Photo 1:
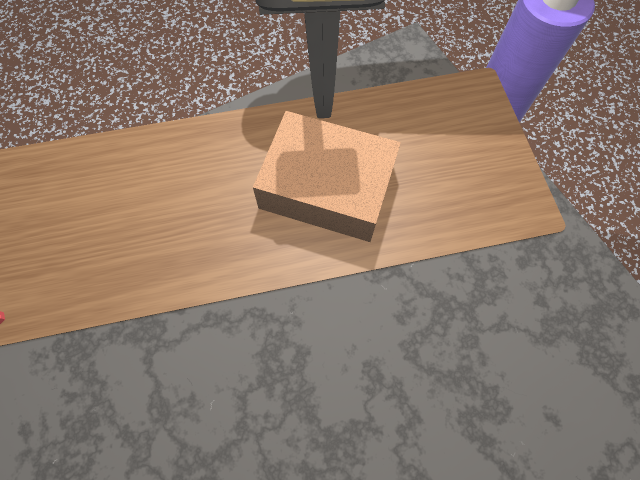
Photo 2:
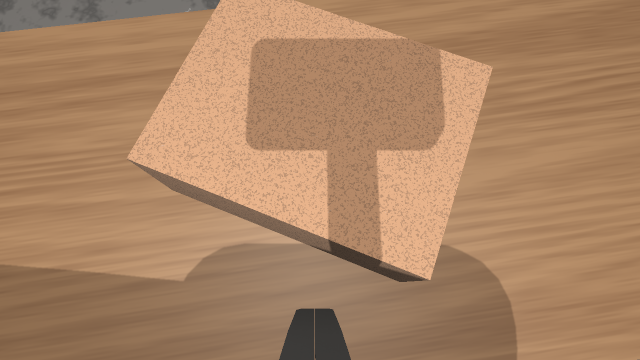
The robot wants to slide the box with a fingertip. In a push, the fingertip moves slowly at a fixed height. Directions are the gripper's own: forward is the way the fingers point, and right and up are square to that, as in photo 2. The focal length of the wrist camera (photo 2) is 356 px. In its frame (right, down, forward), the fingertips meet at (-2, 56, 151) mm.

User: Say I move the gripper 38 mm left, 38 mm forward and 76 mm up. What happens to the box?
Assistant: It slides, and turns clockwise by about 30° (seen from above).

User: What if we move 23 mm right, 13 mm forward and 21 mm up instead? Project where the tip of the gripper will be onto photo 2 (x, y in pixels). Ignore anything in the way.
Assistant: (364, 252)
